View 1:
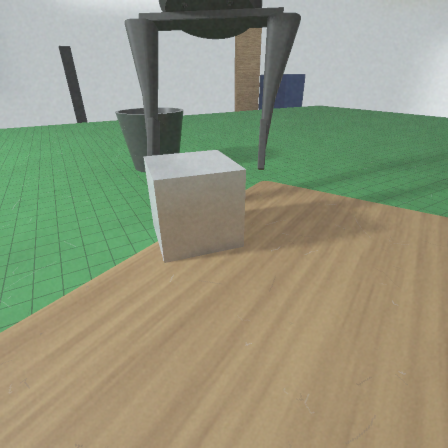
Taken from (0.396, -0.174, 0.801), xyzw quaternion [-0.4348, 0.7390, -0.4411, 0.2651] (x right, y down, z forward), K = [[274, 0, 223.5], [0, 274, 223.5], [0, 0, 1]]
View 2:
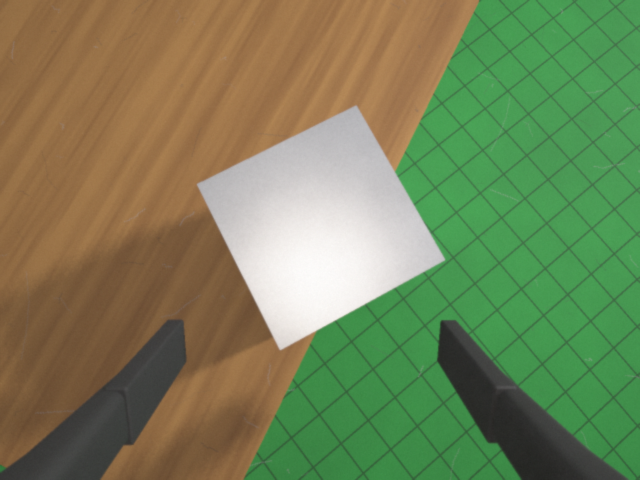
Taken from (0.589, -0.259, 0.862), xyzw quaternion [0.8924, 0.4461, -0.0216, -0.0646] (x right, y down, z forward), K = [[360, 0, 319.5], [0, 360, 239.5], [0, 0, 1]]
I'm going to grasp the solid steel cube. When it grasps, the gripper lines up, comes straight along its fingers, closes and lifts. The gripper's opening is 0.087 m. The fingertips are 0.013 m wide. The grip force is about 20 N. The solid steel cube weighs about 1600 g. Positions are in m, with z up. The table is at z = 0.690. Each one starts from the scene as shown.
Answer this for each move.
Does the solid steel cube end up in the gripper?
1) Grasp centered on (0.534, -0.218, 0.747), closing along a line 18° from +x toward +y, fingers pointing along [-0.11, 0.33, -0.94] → No
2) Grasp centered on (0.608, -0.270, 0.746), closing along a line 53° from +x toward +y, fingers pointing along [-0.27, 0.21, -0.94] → No
